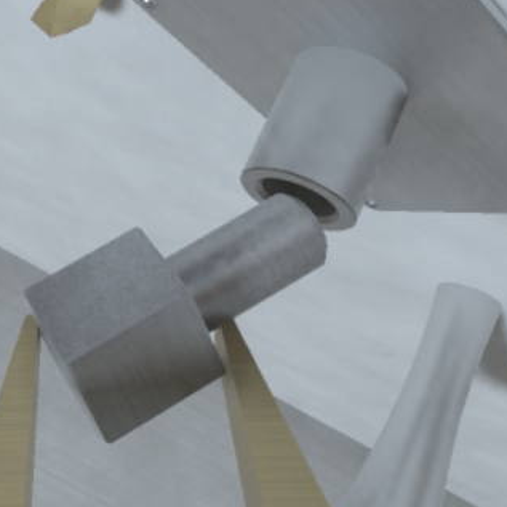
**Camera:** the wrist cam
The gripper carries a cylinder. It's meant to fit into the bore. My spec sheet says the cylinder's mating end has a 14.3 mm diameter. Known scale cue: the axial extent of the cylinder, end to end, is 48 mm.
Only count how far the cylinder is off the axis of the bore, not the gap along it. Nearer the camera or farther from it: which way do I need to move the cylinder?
Farther from it.

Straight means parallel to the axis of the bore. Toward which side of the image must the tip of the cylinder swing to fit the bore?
Left

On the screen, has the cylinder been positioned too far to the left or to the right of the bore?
It has been positioned too far to the right.

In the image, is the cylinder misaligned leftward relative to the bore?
No

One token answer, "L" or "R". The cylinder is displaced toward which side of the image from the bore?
R
